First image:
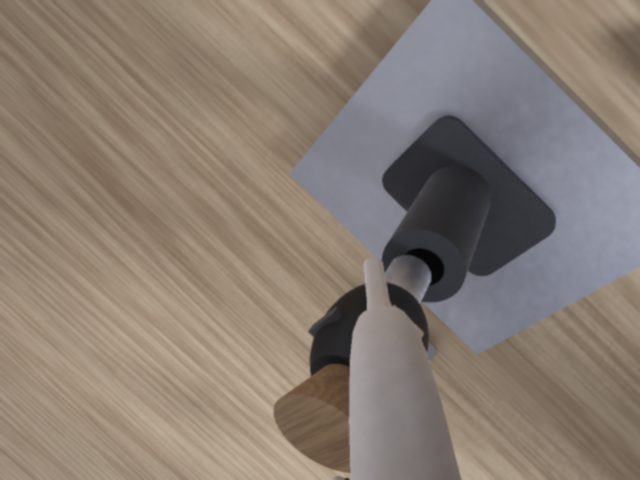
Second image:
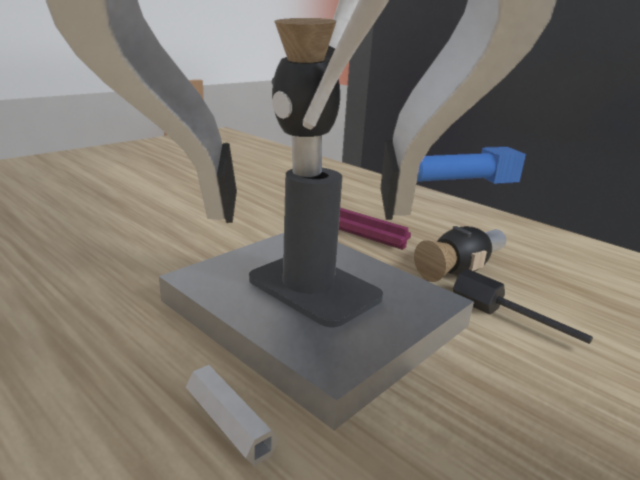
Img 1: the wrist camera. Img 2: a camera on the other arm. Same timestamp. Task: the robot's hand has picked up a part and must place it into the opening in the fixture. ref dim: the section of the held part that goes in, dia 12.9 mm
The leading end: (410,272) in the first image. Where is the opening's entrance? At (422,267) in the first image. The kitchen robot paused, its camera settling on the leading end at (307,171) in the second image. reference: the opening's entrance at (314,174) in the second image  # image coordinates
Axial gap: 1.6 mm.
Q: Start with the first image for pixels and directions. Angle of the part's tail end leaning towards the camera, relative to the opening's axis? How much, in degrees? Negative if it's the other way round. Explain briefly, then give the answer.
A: If it were straight, the part would be seen about 35° from end-on
It's seen about 40° from end-on
Its tail end leans 40 - 35 = 5° away from the camera, so its leading end points towards the camera
So: -5

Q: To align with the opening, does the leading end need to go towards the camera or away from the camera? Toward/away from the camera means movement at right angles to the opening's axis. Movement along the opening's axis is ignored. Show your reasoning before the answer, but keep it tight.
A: The first image: leading end at (410,272), opening at (422,267)
The second image: leading end at (307,171), opening at (314,174)
Let g be the gap along the axis, d the offset away from the first image's camera, and s the offset to the right in the first image
s ≈ -2.4 mm
In the first image it looks 2.8 mm out along the axis: 0.56 g + 0.83 d + 0.01 s = 2.8
In the second image it looks 1.2 mm out along the axis: 0.95 g - 0.28 d - 0.11 s = 1.2
Solving: g = 1.7 mm, d = 2.3 mm
So: Towards
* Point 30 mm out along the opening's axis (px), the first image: (393,326)
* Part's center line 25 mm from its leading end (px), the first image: (381,325)
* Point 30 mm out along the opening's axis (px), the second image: (317,106)
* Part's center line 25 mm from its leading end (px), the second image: (306,115)
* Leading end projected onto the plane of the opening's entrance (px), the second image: (307,175)
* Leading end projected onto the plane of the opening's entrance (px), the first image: (412,269)
